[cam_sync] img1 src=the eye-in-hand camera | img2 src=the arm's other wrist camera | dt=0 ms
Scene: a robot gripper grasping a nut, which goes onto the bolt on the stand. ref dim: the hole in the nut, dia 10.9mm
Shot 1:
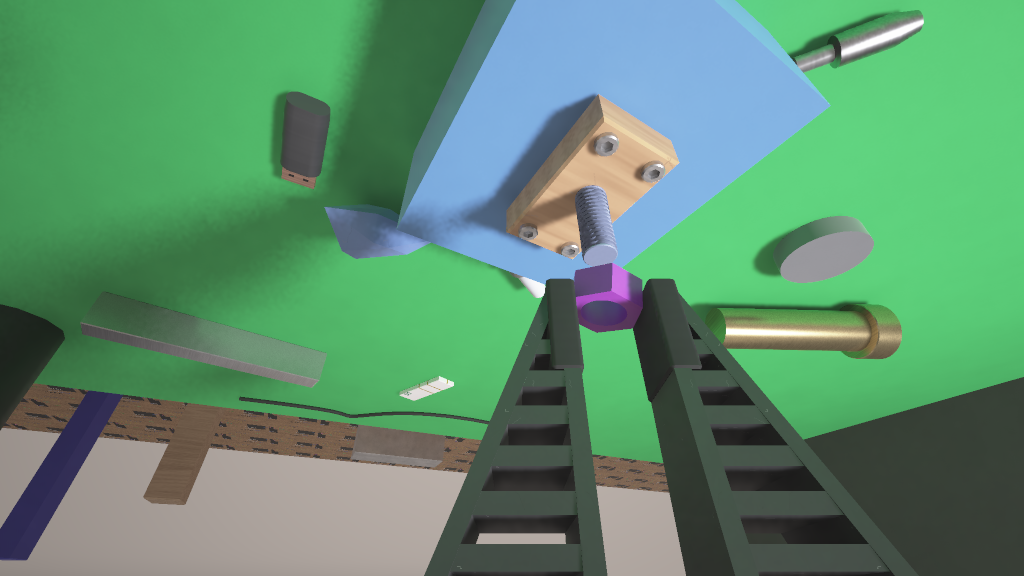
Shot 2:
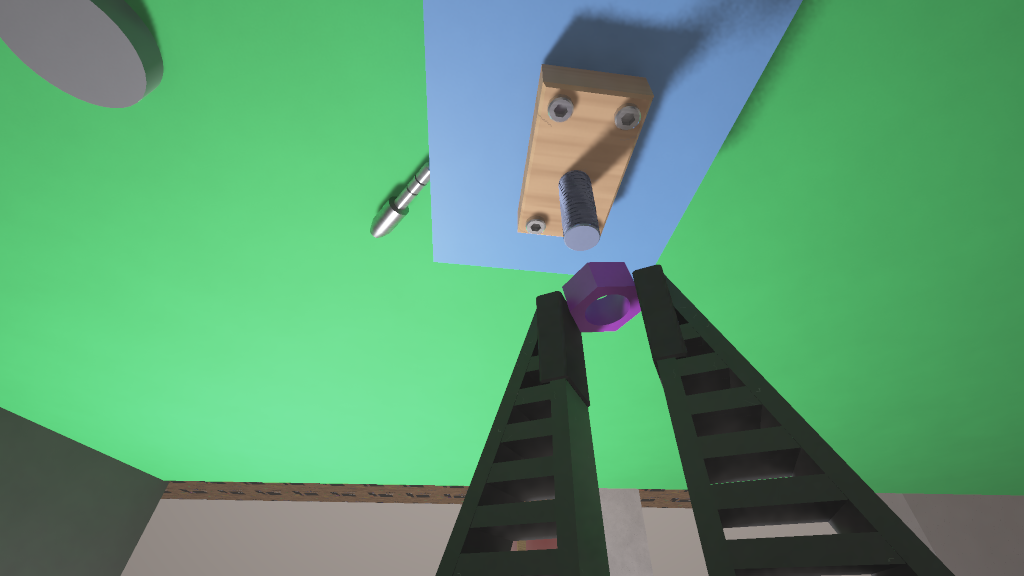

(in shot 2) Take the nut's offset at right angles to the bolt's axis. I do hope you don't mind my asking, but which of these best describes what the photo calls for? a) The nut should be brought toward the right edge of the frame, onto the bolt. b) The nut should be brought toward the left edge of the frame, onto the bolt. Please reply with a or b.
b
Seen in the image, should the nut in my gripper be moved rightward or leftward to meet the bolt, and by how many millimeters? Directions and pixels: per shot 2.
Leftward, 2.0 mm
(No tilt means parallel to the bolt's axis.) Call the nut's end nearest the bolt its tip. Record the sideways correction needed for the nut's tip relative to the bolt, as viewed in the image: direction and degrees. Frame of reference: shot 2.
Right, 9.7°
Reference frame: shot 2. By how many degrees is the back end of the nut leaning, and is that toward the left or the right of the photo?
9.7°, toward the right.
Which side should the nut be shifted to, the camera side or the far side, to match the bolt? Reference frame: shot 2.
The camera side, 4.1 mm.
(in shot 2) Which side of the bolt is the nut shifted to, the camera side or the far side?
The far side, 4.1 mm.
